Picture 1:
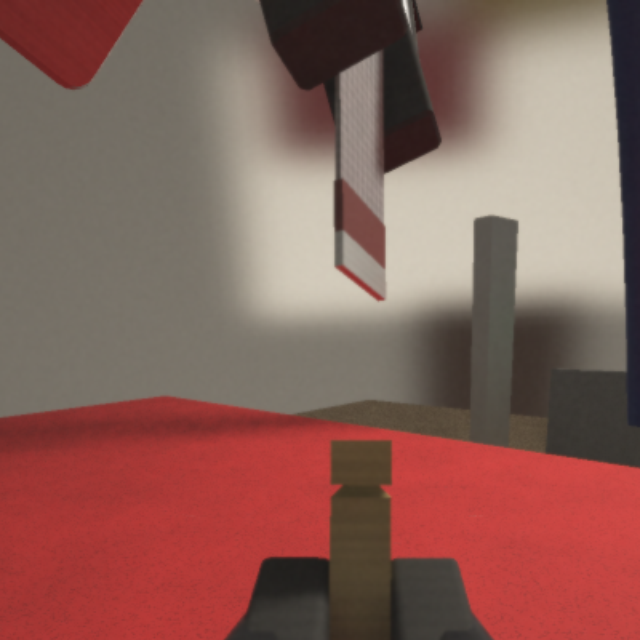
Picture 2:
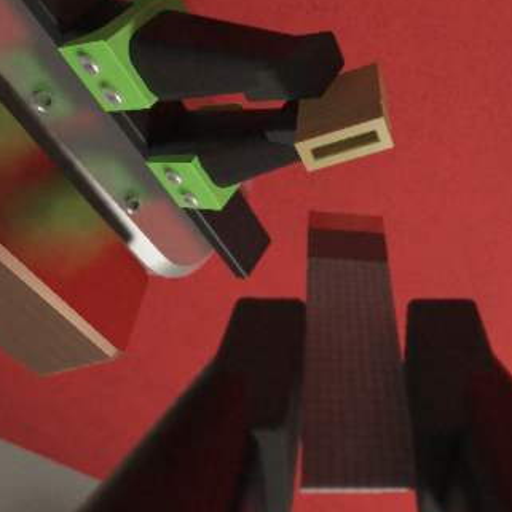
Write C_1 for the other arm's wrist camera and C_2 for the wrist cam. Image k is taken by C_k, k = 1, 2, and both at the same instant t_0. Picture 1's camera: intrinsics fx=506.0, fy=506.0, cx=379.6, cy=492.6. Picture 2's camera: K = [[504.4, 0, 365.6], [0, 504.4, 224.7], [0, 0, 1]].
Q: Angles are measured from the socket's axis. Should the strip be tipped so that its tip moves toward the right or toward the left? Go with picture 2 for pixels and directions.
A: Its tip should move toward the right.

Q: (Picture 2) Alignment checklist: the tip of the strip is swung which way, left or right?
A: left

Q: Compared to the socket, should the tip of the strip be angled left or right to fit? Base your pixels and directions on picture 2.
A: Right.

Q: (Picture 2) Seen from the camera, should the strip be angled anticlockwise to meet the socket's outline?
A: Yes

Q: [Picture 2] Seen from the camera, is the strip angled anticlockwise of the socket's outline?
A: No

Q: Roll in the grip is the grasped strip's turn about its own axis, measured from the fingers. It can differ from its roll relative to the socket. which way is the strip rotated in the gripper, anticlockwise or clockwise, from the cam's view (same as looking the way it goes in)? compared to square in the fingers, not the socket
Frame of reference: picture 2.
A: clockwise

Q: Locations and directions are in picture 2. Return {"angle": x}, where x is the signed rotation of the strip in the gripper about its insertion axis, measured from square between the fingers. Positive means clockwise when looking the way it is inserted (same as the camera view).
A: {"angle": 8}

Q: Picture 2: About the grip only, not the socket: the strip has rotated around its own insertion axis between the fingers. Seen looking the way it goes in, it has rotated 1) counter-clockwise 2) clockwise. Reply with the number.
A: 2
